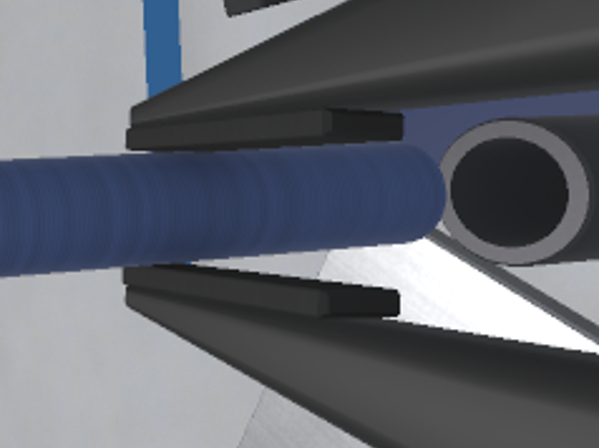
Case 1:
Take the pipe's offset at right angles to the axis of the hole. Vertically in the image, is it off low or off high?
High
